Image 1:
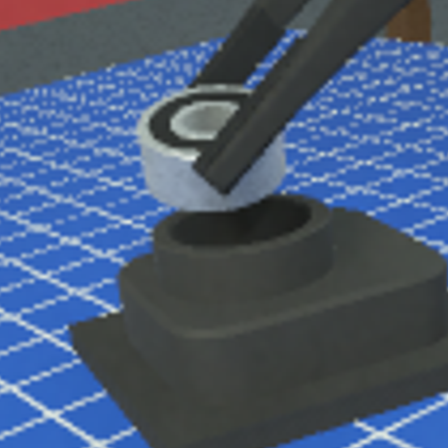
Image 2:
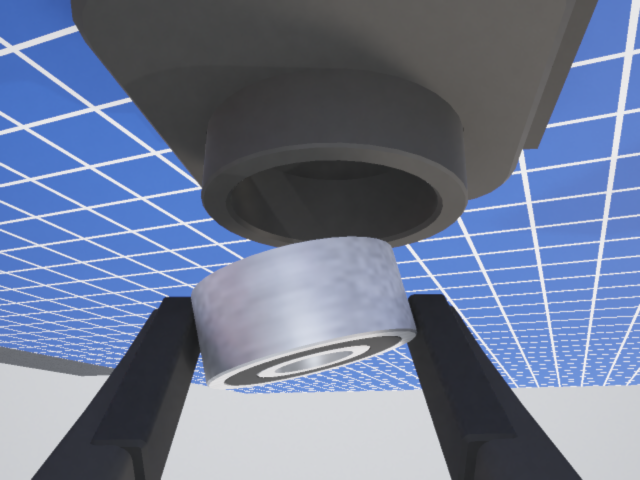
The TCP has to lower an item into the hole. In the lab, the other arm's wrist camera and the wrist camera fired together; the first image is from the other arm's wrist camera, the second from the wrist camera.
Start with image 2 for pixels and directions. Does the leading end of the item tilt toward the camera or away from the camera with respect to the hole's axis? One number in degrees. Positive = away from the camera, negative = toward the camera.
-0.9
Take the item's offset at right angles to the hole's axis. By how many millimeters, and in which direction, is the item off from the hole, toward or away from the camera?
3 mm away from the camera
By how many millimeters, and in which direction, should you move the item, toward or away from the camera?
3 mm toward the camera
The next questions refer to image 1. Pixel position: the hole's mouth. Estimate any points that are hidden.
(239, 220)
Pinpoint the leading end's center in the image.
(215, 173)
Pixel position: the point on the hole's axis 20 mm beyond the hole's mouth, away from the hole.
(227, 130)
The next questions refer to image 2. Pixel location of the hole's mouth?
(333, 211)
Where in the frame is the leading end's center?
(293, 277)
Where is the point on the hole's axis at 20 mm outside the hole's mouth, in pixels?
(332, 342)
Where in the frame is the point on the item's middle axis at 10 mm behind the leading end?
(309, 341)
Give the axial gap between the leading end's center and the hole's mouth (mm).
10
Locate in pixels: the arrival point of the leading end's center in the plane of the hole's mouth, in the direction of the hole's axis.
(295, 217)
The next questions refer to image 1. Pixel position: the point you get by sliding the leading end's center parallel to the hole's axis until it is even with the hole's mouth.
(221, 216)
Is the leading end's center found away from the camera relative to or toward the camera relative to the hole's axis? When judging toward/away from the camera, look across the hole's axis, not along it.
Away
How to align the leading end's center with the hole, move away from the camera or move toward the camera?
Toward
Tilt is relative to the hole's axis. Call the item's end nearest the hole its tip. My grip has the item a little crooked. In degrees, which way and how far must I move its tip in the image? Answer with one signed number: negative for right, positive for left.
-1.7°
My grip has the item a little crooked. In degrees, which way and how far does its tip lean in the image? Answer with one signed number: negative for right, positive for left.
1.7°
